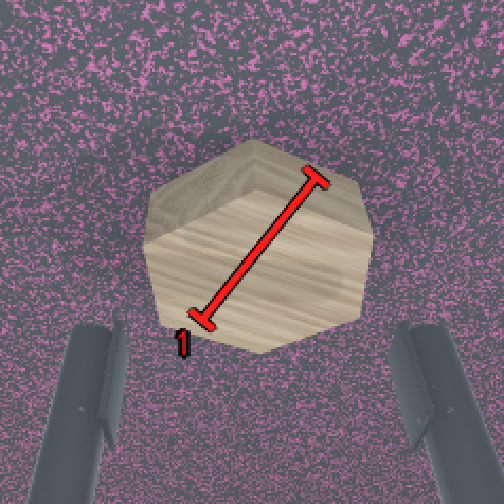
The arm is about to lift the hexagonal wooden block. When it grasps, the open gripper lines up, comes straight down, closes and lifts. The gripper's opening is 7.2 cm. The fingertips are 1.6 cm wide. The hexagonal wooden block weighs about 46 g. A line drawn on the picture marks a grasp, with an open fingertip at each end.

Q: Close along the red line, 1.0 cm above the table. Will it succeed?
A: Yes.
